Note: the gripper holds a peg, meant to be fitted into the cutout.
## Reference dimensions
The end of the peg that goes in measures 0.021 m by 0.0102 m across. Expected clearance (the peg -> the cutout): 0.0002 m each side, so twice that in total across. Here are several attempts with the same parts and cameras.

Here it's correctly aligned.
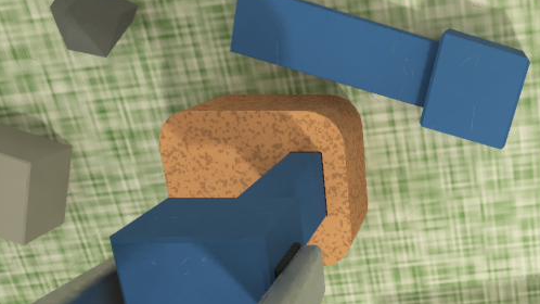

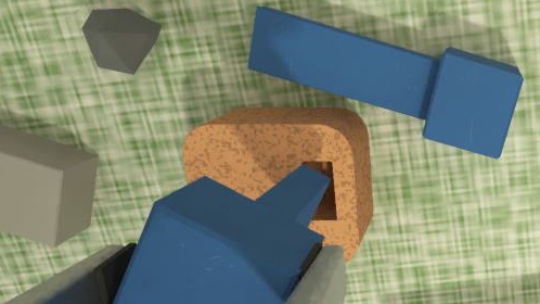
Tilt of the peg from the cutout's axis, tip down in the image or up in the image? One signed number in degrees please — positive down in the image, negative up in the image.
4
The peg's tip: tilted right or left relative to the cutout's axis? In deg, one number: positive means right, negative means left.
-1
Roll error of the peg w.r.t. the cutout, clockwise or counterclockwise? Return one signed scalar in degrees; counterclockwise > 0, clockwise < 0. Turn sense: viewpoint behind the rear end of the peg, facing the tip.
-29
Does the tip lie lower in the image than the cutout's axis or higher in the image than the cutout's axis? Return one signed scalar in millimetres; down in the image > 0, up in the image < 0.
-2.5
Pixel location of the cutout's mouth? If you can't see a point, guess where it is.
(319, 191)

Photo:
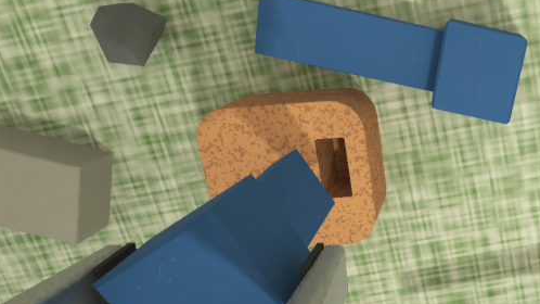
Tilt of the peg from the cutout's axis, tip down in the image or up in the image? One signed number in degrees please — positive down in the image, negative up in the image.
0
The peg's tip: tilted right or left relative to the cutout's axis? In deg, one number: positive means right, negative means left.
0
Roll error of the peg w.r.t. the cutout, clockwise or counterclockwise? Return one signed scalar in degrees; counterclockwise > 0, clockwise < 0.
27
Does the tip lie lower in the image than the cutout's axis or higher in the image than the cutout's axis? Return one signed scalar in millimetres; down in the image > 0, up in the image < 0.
-0.7
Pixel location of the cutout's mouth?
(333, 168)

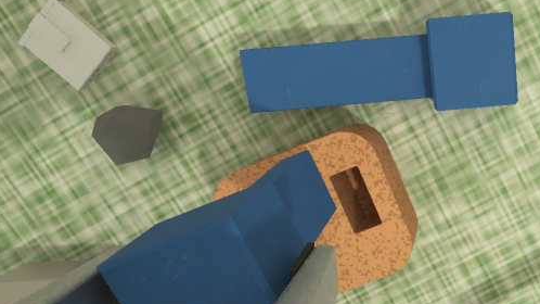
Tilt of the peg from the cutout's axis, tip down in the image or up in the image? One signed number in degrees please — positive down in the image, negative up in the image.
-6
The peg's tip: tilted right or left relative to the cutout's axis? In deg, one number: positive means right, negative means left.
2
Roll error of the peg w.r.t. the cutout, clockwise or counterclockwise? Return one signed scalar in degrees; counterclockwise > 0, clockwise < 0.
0
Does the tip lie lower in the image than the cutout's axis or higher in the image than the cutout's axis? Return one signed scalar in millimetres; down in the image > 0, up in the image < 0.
-7.1
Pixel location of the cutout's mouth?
(356, 200)

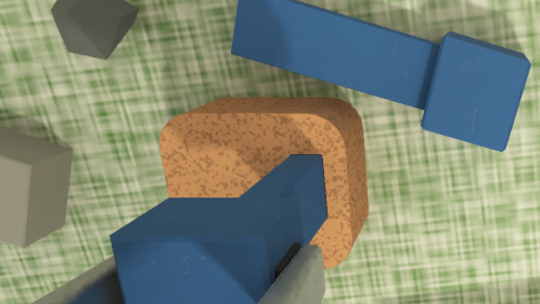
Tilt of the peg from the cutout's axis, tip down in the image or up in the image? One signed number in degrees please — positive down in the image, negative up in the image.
0
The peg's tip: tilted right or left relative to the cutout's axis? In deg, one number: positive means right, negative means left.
0
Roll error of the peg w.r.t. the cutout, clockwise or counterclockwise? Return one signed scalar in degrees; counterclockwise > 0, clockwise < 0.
0
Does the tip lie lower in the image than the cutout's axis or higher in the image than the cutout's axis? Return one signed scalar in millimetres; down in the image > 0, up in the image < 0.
0.0
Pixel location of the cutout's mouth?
(309, 187)

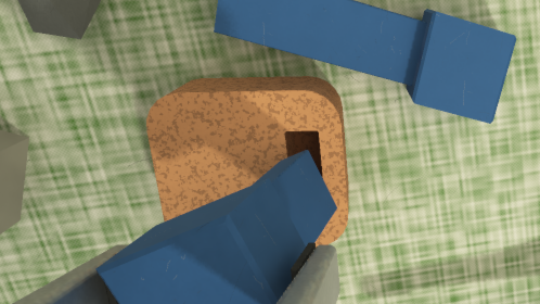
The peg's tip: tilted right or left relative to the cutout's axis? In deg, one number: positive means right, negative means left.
10
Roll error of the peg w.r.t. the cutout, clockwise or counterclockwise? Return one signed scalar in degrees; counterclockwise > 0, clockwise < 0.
22
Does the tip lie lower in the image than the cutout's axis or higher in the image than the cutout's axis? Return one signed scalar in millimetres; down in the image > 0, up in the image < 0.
5.8
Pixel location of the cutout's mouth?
(304, 164)
